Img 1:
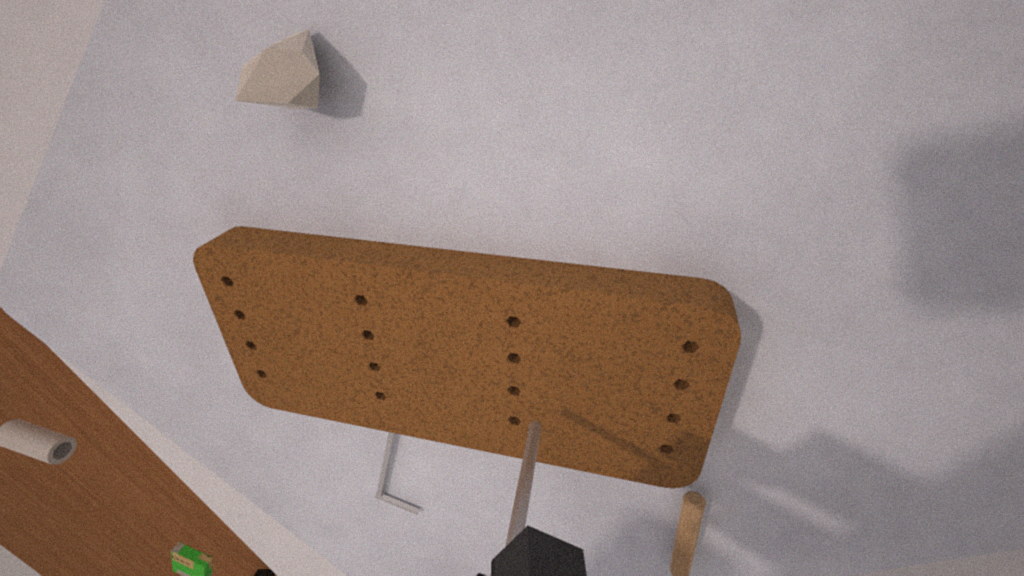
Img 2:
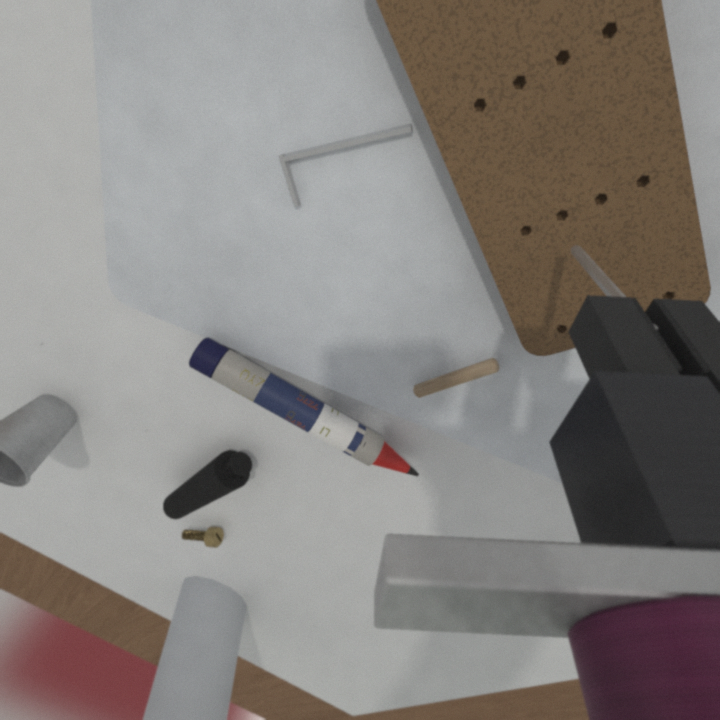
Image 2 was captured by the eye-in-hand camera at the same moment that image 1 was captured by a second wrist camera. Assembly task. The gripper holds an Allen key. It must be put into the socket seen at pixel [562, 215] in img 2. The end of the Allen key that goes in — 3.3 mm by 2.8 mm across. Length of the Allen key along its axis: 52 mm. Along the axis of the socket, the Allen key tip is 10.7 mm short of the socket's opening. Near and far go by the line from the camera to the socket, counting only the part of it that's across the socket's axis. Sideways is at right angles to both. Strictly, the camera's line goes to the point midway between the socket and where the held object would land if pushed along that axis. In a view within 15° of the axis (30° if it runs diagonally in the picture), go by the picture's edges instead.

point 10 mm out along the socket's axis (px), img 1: (505, 417)

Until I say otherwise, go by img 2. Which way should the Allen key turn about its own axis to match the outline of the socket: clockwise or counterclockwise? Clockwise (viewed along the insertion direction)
counterclockwise

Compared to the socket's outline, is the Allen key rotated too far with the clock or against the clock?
with

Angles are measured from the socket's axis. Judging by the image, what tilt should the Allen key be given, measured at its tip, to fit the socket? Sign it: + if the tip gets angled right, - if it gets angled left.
6.8°

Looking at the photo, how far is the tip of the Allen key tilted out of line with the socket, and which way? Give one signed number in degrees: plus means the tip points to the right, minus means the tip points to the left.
-6.8°
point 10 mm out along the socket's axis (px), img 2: (567, 225)
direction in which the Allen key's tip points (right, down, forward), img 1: [0.17, -0.41, 0.90]
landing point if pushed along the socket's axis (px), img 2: (569, 237)
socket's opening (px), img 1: (514, 391)
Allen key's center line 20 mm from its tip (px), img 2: (598, 276)
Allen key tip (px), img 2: (575, 249)

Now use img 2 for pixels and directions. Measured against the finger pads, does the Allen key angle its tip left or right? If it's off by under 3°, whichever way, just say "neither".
neither

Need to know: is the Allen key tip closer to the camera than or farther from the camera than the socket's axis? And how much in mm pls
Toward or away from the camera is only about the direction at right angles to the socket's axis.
8.4 mm farther

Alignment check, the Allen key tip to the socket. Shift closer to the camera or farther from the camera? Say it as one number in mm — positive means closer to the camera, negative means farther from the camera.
8.4
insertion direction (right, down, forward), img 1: [0.24, -0.52, 0.82]
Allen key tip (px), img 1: (535, 425)
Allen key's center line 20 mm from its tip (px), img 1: (524, 484)
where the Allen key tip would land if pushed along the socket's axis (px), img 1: (543, 396)

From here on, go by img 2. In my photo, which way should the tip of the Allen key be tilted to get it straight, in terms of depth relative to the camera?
Away from the camera

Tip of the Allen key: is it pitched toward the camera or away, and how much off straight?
Toward, 5.4°
